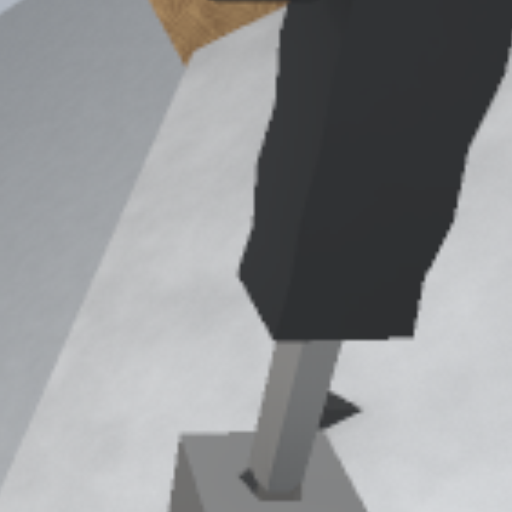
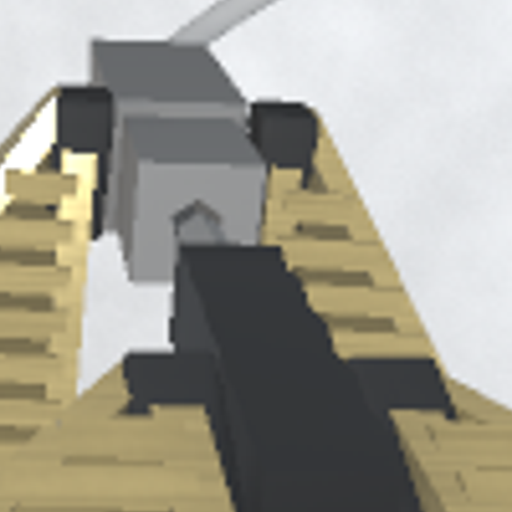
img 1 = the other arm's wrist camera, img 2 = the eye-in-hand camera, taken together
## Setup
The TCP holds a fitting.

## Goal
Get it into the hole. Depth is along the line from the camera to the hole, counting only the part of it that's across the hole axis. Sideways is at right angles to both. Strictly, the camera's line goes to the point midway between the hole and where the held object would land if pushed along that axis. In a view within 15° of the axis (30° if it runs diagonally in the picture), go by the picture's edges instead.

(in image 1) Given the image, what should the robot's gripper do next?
It's lined up and straight, so slide it straight in.
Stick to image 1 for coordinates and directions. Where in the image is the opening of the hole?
[273, 481]
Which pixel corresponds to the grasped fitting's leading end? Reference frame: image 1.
[274, 481]
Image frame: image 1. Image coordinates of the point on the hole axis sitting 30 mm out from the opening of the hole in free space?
[383, 52]
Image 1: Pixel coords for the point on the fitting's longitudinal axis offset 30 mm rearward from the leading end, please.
[384, 49]
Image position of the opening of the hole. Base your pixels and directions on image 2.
[196, 225]
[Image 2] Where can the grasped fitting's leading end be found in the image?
[196, 228]
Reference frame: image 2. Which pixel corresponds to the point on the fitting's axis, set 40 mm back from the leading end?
[292, 453]
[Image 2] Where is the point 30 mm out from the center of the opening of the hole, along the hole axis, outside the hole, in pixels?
[259, 376]
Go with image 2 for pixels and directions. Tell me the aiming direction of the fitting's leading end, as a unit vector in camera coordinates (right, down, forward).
[-0.05, -0.39, 0.92]
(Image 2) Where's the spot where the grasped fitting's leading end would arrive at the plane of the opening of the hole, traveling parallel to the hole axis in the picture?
[196, 227]
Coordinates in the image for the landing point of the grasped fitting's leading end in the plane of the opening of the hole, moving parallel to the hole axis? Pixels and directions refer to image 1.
[274, 482]
